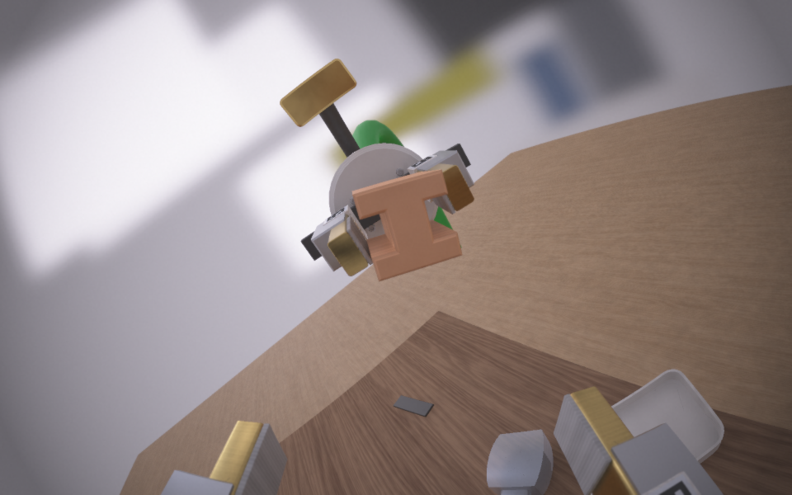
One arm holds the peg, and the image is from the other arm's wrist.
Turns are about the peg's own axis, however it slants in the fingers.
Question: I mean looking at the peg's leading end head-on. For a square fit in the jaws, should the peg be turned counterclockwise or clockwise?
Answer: counterclockwise
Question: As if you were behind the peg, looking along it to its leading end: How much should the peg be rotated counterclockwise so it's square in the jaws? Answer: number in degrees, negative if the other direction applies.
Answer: -16
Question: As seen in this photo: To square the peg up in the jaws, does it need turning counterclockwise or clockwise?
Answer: counterclockwise
